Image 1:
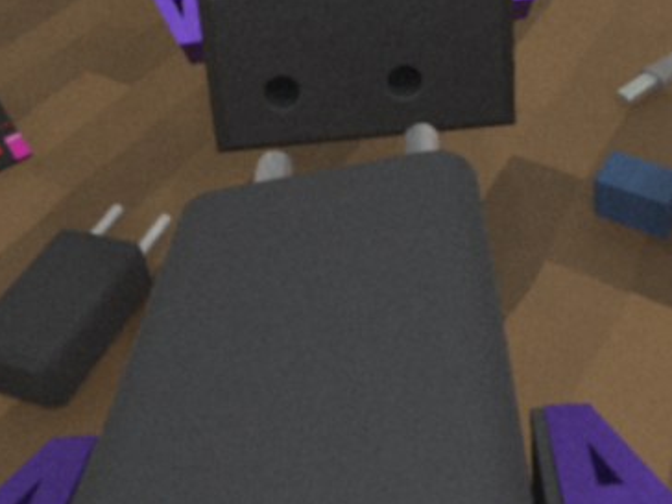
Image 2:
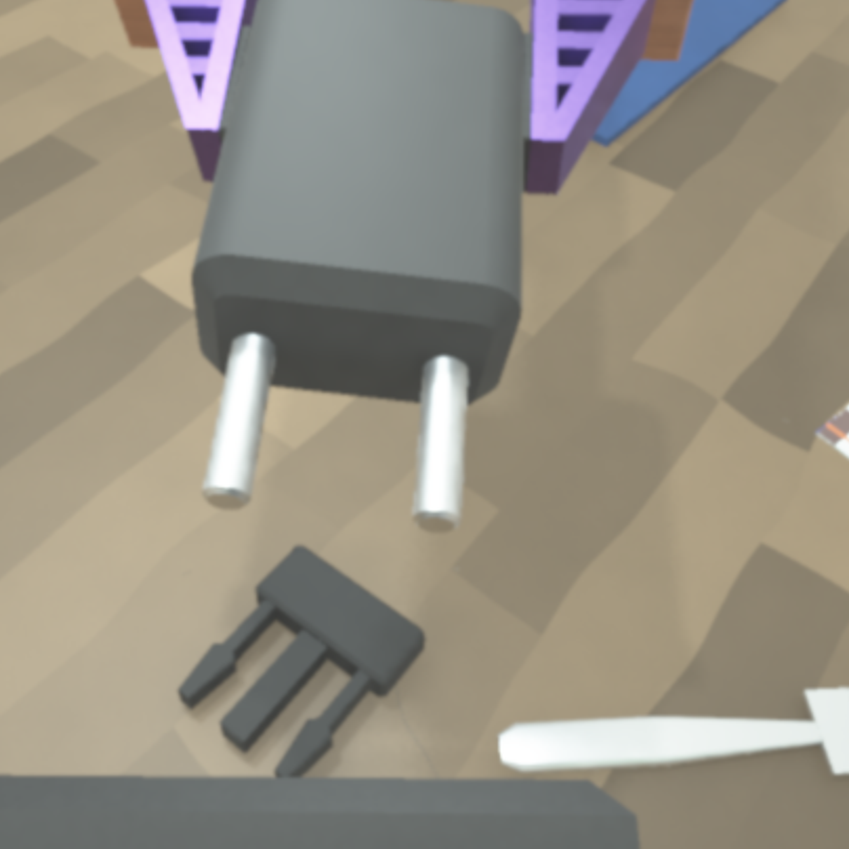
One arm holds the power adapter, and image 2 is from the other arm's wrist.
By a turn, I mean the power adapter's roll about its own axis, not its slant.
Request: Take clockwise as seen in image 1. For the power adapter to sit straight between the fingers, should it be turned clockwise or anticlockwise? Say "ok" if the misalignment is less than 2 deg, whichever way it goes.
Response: clockwise
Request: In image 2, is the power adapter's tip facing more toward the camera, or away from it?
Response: toward
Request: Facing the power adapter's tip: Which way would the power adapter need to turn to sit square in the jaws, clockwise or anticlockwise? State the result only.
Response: anticlockwise
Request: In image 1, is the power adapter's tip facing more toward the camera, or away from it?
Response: away
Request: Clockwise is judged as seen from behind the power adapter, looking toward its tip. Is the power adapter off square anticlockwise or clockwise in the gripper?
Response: anticlockwise
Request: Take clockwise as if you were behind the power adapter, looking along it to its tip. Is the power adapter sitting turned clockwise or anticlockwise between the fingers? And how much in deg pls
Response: anticlockwise, 8 deg
